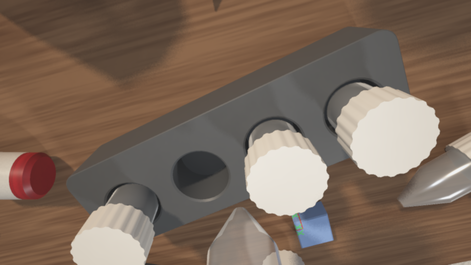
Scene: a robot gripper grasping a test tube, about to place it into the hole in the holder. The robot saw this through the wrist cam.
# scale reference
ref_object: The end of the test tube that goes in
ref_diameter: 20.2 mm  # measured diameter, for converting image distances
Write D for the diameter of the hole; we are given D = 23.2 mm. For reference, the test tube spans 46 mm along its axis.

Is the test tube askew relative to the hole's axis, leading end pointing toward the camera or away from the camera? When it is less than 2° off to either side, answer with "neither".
neither
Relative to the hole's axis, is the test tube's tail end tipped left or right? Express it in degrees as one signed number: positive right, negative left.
+0.8
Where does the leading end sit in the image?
(240, 212)
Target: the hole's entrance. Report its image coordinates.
(200, 177)
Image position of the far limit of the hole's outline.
(200, 200)
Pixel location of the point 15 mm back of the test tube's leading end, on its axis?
(242, 247)
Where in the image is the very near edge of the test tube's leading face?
(240, 206)
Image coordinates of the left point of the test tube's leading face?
(232, 212)
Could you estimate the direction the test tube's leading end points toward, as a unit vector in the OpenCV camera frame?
[-0.03, -0.41, 0.91]
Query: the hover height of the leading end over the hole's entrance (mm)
21 mm
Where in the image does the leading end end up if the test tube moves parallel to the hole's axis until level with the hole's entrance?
(238, 178)
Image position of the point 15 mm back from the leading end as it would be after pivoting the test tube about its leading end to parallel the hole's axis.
(241, 247)
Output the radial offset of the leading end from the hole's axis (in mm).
16 mm
